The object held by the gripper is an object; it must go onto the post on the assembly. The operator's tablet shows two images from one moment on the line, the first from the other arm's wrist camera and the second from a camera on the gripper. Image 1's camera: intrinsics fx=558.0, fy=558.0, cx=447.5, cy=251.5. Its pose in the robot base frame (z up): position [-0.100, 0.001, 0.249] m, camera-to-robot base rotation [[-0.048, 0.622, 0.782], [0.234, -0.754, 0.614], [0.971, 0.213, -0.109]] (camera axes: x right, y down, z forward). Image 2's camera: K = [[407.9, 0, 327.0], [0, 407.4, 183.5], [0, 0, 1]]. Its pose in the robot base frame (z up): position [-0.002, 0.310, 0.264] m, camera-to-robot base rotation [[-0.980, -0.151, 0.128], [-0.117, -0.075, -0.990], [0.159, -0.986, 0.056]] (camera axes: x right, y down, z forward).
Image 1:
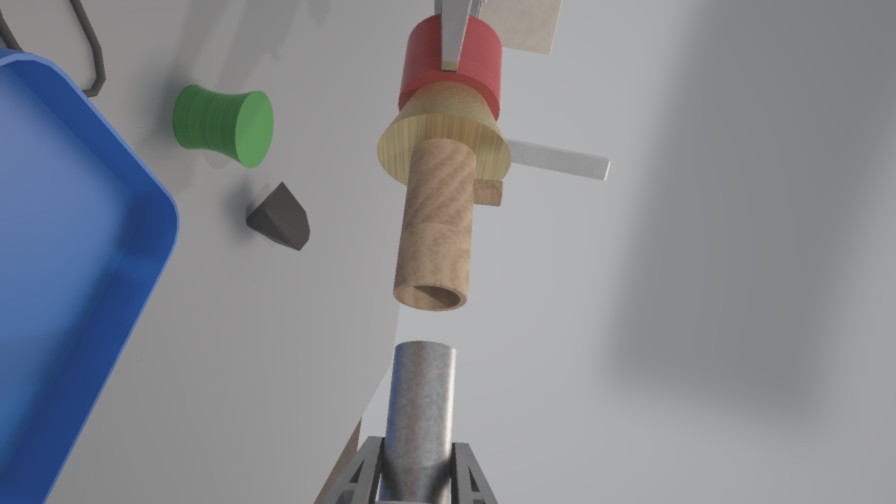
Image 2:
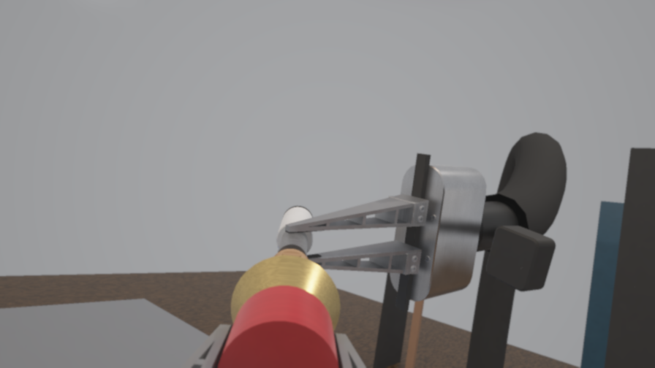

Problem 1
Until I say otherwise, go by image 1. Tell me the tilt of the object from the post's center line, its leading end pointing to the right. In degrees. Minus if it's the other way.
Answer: -1

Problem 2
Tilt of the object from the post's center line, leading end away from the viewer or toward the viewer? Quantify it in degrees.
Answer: Away, 1°
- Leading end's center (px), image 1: (430, 297)
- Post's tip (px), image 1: (425, 351)
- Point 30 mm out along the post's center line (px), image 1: (433, 257)
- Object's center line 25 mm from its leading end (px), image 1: (437, 225)
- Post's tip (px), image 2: (291, 259)
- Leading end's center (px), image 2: (290, 268)
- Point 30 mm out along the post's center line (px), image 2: (288, 277)
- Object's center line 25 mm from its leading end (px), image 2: (288, 285)
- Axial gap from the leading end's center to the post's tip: 16.4 mm
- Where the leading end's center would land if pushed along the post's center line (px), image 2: (291, 259)
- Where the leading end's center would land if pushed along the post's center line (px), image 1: (425, 351)
